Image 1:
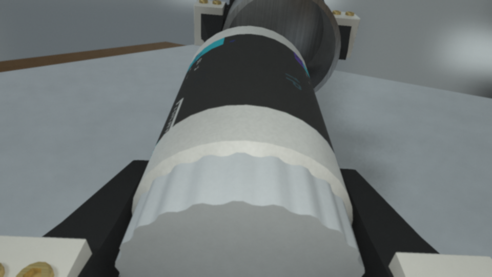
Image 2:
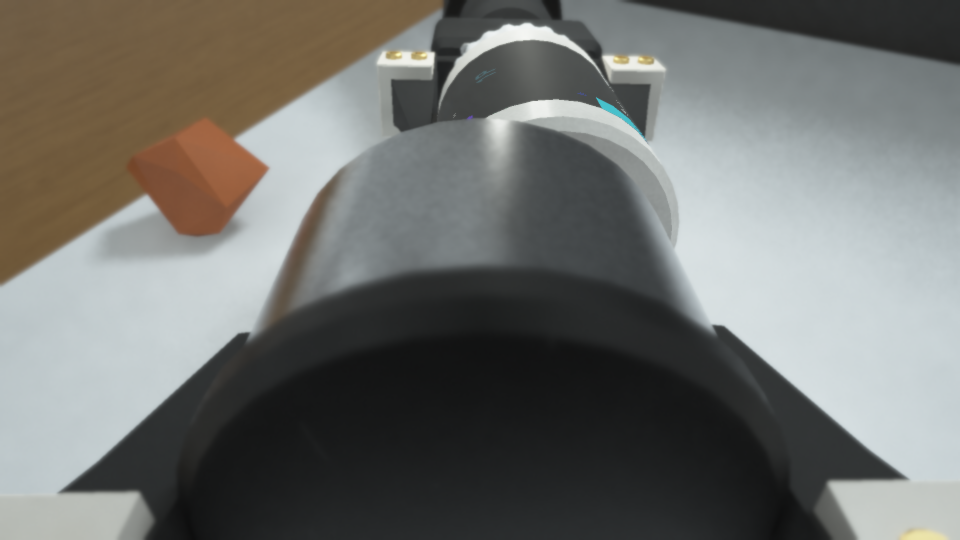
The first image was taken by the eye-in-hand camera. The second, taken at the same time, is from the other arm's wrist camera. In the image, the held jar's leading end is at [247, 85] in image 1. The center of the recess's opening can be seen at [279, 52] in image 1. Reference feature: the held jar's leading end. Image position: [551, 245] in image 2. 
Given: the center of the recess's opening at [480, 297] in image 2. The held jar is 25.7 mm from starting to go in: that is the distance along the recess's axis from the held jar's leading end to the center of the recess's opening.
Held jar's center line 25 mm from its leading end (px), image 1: [246, 115]
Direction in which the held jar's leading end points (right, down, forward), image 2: [0.02, 0.54, -0.84]
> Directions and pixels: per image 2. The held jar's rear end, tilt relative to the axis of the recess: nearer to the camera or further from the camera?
Further
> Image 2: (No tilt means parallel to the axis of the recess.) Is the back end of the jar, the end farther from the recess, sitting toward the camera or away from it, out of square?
Away from it
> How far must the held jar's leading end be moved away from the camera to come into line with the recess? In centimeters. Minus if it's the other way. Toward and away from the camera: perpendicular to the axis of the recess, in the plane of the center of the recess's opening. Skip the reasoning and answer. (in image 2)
-0.88
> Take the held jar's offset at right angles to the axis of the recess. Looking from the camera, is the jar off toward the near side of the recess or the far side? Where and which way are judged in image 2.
Far side
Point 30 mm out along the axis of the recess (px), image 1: [283, 76]
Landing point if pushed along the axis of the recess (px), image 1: [249, 63]
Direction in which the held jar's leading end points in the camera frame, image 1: [0.02, -0.59, 0.81]
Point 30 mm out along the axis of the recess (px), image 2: [479, 204]
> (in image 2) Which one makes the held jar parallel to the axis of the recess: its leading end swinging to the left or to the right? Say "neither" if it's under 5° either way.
neither
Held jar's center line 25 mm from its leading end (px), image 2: [539, 190]
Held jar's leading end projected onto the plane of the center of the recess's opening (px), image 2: [568, 330]
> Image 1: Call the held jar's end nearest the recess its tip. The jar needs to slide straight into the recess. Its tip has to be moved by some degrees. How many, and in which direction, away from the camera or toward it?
2 degrees, away from the camera.
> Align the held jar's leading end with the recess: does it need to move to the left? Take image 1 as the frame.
No
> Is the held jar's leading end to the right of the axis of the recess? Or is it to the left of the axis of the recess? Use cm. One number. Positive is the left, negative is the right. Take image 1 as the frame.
1.52
